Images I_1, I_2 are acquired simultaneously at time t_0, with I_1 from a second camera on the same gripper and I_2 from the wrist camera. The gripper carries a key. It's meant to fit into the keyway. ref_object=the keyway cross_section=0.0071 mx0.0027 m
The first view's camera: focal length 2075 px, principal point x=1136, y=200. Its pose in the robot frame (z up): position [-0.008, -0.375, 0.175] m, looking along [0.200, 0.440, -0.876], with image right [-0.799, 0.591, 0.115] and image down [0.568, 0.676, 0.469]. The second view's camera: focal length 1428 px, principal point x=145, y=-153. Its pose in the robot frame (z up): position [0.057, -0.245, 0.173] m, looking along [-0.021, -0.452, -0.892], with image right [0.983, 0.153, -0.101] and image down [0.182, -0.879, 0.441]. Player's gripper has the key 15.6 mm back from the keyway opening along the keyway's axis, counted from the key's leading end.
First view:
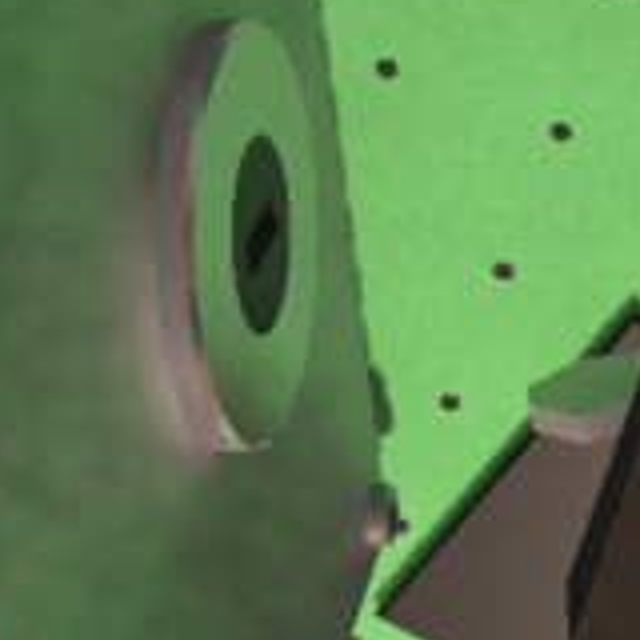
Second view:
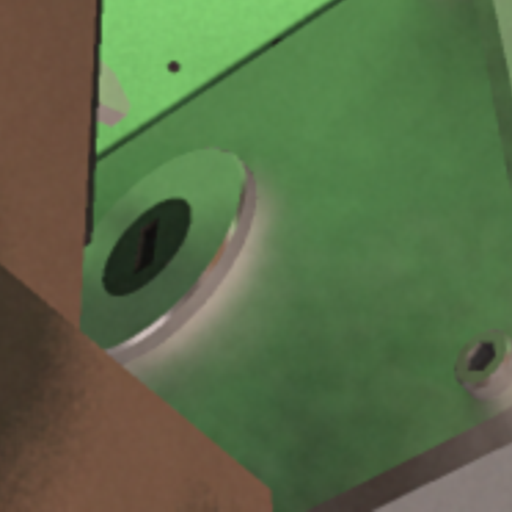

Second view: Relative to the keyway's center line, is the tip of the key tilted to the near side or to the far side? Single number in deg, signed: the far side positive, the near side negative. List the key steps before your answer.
Tip at x=121, y=116
10 mm back along its center line: x=50, y=42
If it were straight, that would be at x=51, y=47
The difference has a component of 4.8 px to the far side
At about 3.37 px/mm, that's 4.8 / 3.37 = 1.4 mm
Its tail end leans asin(1.4 / 10) = 8° that way, so its tip points to the near side
=> -8

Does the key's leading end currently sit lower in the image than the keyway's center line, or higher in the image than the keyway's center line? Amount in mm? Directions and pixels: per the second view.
higher, 7.5 mm

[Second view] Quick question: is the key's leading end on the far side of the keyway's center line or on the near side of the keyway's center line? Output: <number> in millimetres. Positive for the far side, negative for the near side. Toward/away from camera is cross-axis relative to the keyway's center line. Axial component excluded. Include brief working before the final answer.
The second view: tip at x=121, y=116, keyway at x=146, y=246
The first view: tip at x=531, y=408, keyway at x=262, y=235
Let g be the gap along the axis, d the offset away from the second view's camera, and s the offset downward in the second view
s ≈ -7.5 mm
In the second view it looks 10.0 mm out along the axis: 0.89 g + 0.45 d + 0.01 s = 10.0
In the first view it looks 11.1 mm across the axis (down is positive): -0.88 d - 0.48 s = 11.1
Solving: g = 15.6 mm, d = -8.5 mm
=> -8.5

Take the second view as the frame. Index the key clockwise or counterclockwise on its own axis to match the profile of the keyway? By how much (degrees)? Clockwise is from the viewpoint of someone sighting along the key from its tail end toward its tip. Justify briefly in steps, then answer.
Across its tip, its midline runs from x=113, y=121 to x=129, y=110
Matched to the keyway, that would run from x=113, y=121 to x=128, y=110
So it's rolled about 2° counterclockwise
=> clockwise, 2 deg
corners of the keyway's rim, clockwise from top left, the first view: x=273, y=188, x=279, y=226, x=250, y=283, x=243, y=243
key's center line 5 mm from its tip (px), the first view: x=611, y=397
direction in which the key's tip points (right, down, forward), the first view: [-0.97, 0.12, -0.22]
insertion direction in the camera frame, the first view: [-0.99, 0.00, -0.13]
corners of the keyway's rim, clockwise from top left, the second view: x=140, y=229, x=159, y=217, x=153, y=263, x=133, y=275
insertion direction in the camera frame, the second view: [0.66, 0.70, 0.27]
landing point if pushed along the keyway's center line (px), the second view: x=224, y=218
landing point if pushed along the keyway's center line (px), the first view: x=273, y=412
